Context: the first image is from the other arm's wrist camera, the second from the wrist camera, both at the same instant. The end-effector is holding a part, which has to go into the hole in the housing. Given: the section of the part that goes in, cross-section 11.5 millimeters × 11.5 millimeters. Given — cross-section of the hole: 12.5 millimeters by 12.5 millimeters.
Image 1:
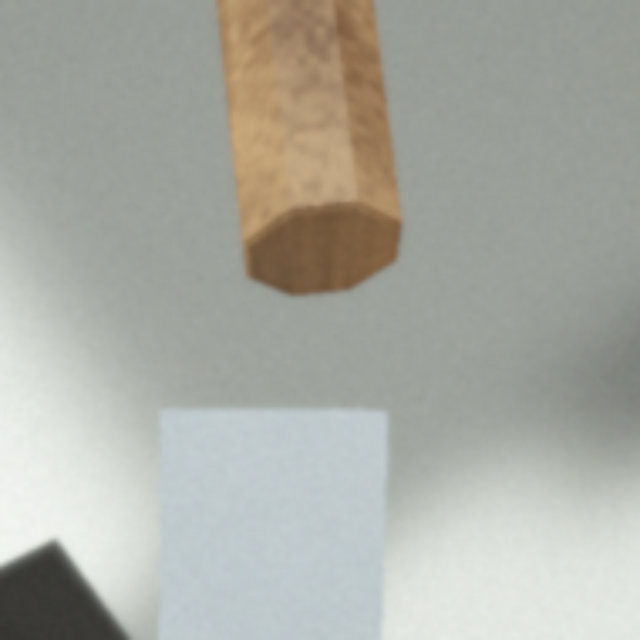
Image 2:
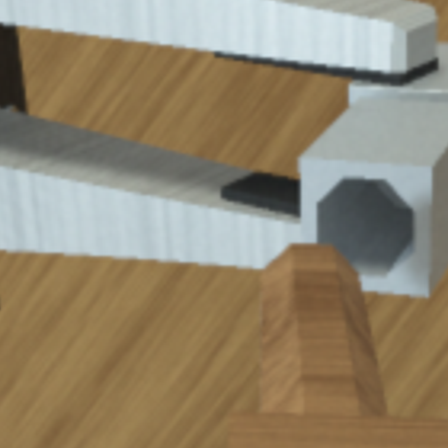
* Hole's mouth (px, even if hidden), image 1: [266, 422]
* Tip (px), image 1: [322, 255]
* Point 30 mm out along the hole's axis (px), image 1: [271, 5]
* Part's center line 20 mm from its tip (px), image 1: [294, 17]
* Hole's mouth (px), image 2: [364, 228]
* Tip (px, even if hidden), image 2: [309, 290]
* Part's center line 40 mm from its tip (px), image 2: [322, 420]
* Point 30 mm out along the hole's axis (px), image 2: [286, 326]
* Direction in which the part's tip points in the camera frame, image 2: [0.00, -0.46, 0.89]
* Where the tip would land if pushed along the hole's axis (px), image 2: [337, 254]
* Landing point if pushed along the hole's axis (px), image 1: [320, 417]
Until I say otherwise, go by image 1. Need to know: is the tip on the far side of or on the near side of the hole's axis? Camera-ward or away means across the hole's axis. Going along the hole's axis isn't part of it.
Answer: Near side
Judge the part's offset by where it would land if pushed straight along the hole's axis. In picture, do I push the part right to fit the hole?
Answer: No
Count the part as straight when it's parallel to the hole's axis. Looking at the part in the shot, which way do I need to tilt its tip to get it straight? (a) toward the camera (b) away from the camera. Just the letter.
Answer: b
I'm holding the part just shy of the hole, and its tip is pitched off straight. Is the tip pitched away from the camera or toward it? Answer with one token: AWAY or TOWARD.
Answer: TOWARD
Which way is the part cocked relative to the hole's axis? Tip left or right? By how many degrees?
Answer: Right, 7°
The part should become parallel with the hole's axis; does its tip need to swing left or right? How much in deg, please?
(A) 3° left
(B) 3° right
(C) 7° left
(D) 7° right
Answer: C
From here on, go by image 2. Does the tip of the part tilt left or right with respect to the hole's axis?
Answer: Left
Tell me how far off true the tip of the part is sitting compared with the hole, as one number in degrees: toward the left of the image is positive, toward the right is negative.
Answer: 20°
